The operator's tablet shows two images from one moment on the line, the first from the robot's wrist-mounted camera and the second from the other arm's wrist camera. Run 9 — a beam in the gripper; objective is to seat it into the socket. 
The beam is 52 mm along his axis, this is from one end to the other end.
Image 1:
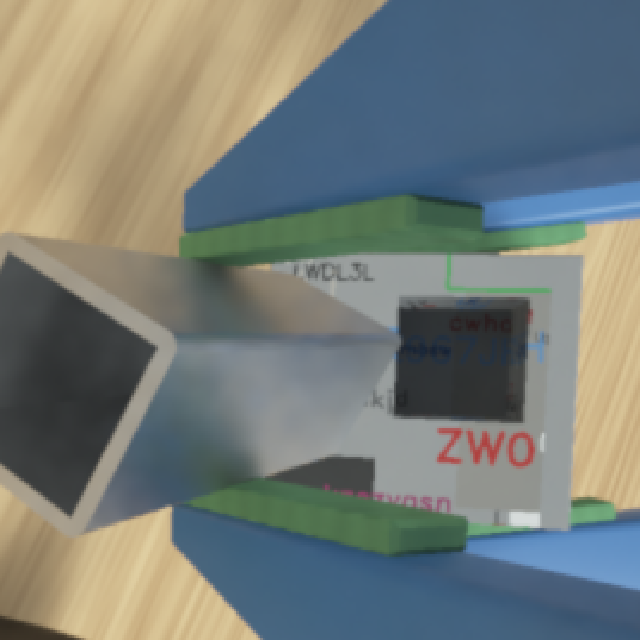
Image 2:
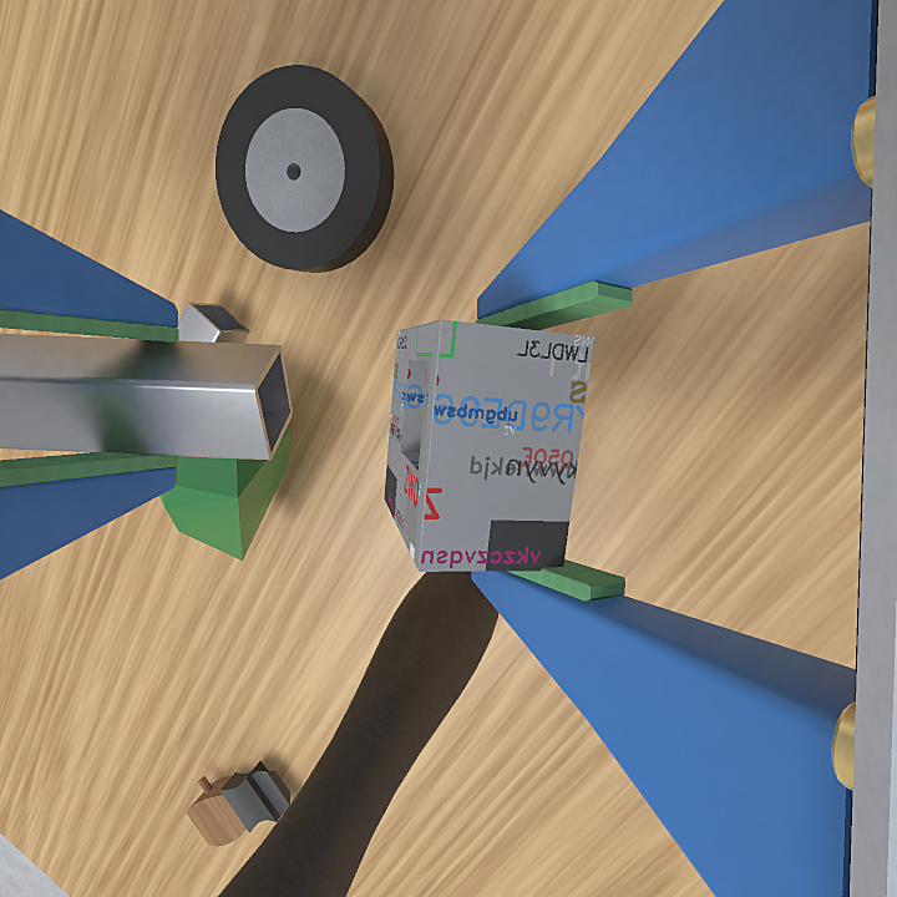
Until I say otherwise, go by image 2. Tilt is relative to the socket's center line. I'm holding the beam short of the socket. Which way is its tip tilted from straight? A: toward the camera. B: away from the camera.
A
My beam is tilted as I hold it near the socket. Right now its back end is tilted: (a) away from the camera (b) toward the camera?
a
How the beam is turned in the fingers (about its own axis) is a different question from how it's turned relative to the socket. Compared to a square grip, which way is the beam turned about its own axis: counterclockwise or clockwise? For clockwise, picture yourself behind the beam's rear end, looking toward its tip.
clockwise
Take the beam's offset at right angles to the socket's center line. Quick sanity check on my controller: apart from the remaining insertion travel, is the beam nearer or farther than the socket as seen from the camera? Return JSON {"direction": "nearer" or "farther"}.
{"direction": "farther"}
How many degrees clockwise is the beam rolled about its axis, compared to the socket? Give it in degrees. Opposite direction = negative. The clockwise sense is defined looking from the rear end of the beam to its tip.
28.2
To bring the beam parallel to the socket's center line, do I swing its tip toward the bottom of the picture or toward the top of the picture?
down
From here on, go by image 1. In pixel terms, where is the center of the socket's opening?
(460, 359)
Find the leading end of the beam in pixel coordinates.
(308, 363)
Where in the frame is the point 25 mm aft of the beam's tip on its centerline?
(212, 370)
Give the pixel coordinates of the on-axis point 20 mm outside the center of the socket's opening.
(472, 354)
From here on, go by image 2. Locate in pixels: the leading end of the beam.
(275, 401)
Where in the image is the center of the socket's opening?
(413, 411)
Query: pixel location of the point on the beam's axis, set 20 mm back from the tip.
(160, 397)
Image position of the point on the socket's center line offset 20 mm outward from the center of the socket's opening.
(275, 401)
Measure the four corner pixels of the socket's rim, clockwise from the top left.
(408, 359), (427, 361), (418, 470), (401, 451)
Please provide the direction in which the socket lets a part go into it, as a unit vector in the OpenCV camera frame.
[0.97, 0.05, 0.25]
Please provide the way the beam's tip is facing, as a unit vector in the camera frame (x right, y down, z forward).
[1.00, 0.04, 0.00]
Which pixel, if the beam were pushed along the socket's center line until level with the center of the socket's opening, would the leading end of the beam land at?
(396, 410)
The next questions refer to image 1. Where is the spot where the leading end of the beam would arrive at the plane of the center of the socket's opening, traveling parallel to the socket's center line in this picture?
(322, 367)
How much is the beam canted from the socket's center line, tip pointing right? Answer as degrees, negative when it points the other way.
14.6
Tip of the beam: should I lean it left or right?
Left.
